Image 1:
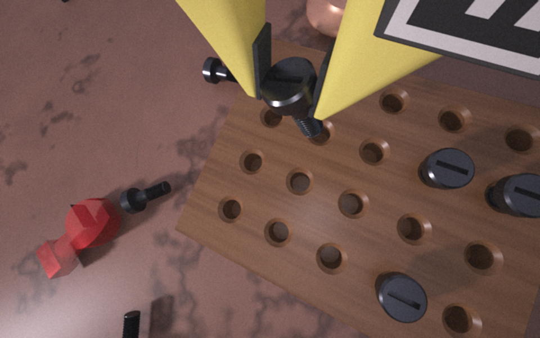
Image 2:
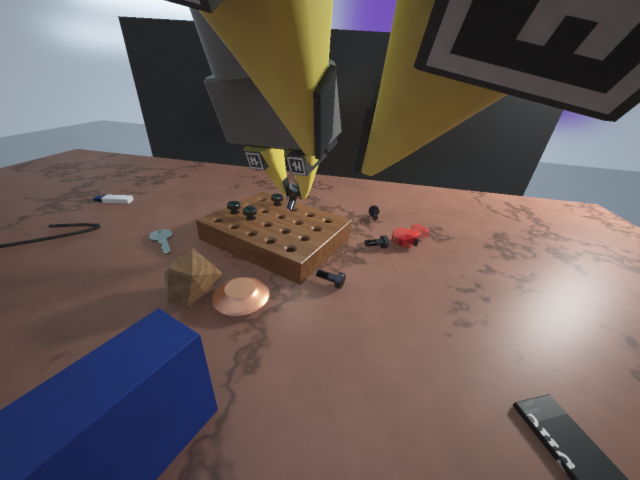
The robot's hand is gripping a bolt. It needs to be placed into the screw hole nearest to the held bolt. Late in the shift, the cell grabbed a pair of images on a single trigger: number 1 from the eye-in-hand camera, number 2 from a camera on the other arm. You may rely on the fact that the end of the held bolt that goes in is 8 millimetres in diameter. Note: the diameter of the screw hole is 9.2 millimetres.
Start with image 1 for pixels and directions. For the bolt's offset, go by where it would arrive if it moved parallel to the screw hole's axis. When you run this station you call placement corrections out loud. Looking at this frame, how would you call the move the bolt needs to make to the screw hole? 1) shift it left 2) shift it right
2
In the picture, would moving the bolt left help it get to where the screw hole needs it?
No
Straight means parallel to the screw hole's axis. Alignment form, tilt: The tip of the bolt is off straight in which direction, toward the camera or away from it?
The tip is off straight by 9° toward the camera.
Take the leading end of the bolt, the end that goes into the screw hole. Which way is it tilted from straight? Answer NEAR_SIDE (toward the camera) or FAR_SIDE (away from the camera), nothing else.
NEAR_SIDE
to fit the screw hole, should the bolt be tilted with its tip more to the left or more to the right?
left
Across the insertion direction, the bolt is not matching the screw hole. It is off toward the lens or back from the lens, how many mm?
Toward the lens, 6.8 mm.
